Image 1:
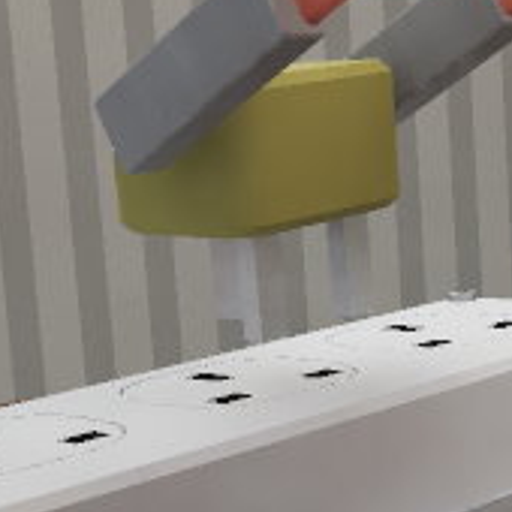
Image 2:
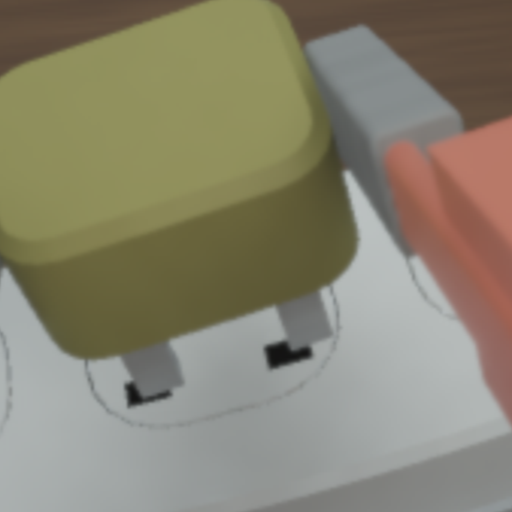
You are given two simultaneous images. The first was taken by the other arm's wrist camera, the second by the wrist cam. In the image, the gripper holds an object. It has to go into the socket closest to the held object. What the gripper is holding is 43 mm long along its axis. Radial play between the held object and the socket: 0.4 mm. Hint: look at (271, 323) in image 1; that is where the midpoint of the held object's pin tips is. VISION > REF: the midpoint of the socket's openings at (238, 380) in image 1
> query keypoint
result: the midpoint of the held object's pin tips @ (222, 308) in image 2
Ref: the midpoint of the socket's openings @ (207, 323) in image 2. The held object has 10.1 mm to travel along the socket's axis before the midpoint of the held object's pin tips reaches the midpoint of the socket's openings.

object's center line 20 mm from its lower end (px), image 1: (261, 208)
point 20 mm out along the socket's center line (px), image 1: (229, 268)
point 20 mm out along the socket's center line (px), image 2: (178, 245)
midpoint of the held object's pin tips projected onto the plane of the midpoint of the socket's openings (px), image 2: (235, 345)
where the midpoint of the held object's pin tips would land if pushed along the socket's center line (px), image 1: (275, 379)

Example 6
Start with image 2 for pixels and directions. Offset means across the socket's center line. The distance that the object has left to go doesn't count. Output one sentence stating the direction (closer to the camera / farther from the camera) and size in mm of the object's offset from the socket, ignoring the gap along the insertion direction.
The object is 6.0 mm closer to the camera.

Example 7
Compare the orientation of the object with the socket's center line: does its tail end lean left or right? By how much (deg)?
2° left

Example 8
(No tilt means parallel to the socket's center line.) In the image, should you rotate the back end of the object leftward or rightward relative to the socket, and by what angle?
Rightward, 2°

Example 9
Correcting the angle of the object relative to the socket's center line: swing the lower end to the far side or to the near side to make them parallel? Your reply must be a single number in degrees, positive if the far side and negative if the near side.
-1
